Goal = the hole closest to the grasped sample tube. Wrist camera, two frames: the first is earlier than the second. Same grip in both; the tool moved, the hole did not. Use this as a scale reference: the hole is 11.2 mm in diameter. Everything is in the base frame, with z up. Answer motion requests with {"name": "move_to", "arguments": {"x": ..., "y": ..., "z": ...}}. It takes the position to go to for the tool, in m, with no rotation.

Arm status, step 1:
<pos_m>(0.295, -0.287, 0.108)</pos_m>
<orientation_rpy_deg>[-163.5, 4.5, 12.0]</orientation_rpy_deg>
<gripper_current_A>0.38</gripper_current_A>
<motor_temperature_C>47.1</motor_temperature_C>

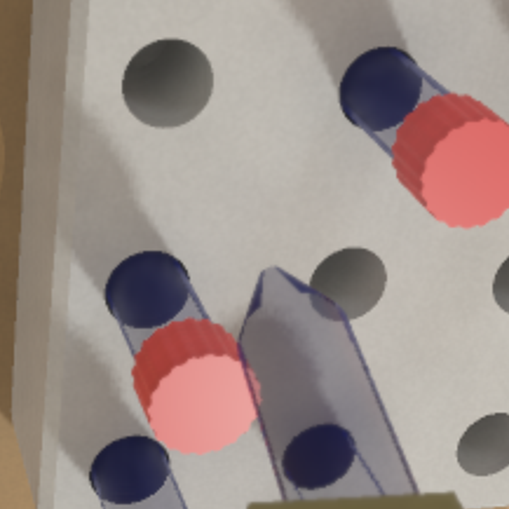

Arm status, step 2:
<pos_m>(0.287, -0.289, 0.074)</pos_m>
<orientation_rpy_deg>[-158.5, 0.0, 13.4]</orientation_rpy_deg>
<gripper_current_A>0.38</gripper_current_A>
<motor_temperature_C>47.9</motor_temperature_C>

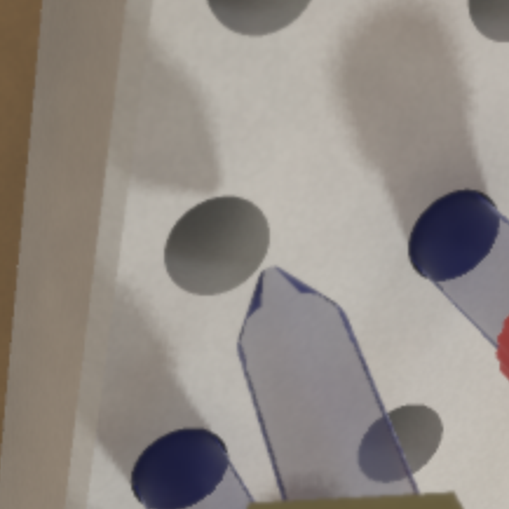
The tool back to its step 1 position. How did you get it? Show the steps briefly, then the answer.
Now at (0.287, -0.289, 0.074)
Move by (0.008, 0.002, 0.034)
x: 0.287 + 0.008 = 0.295
y: -0.289 + 0.002 = -0.287
z: 0.074 + 0.034 = 0.108
Final answer: {"name": "move_to", "arguments": {"x": 0.295, "y": -0.287, "z": 0.108}}
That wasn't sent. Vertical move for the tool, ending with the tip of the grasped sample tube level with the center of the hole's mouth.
{"name": "move_to", "arguments": {"x": 0.287, "y": -0.289, "z": 0.065}}
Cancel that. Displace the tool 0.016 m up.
{"name": "move_to", "arguments": {"x": 0.287, "y": -0.289, "z": 0.090}}
